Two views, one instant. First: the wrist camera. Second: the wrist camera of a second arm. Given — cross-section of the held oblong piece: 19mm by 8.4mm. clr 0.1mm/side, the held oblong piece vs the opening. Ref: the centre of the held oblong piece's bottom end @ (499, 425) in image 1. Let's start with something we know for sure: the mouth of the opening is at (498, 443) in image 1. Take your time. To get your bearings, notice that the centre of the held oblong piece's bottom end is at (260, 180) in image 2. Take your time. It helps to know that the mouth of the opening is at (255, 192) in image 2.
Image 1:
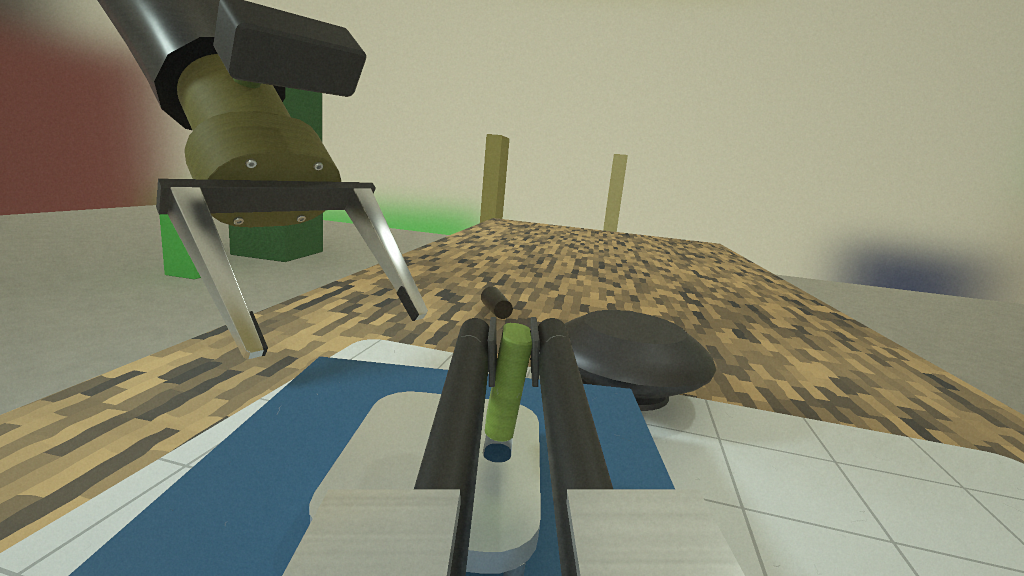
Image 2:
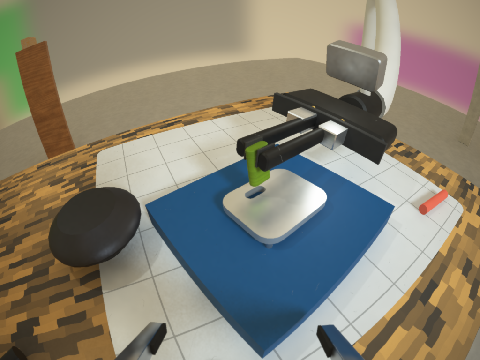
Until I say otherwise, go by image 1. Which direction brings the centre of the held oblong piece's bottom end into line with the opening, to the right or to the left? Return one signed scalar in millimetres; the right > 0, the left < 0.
0.3
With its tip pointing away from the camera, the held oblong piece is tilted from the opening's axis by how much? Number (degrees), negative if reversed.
-2.8
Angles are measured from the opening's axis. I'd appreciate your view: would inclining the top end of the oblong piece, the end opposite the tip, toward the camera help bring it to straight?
Yes
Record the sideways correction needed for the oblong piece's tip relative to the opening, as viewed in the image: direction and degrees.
Right, 5.6°
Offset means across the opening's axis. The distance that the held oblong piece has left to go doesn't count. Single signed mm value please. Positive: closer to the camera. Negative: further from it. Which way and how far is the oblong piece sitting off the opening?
4.5
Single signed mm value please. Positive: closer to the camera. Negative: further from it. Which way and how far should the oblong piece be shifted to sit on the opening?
-4.5
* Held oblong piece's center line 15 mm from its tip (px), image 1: (508, 379)
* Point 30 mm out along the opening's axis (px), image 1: (506, 354)
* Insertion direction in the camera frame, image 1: [-0.09, 0.97, 0.24]
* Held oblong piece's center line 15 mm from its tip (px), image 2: (258, 163)
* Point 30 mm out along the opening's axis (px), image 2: (255, 159)
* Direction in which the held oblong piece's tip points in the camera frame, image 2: [0.13, 0.82, 0.55]
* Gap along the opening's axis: 8.9 mm
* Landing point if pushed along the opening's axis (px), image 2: (259, 189)
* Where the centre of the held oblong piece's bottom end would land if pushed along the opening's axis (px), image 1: (496, 452)
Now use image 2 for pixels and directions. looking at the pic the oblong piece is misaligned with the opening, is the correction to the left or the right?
to the left
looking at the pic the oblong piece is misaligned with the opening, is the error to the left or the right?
to the right
